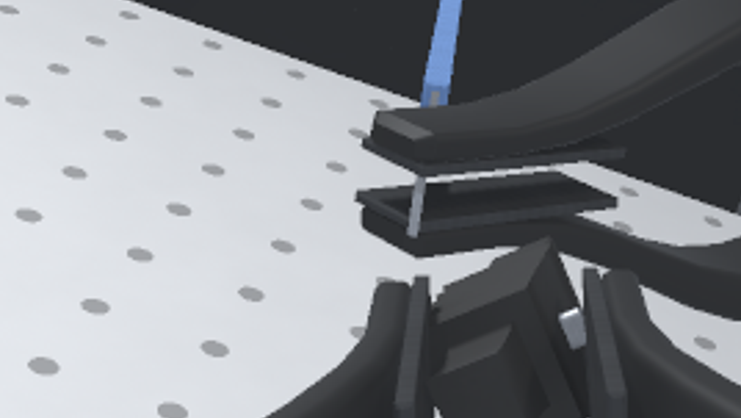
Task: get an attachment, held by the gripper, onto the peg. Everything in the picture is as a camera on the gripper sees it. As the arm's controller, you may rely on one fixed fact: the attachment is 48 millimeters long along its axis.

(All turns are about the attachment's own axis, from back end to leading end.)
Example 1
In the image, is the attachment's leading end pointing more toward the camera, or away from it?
Away
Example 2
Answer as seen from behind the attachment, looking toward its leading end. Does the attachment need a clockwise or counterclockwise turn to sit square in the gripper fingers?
Clockwise
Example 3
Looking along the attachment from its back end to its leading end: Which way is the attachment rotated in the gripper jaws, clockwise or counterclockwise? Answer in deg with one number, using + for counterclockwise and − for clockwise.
21
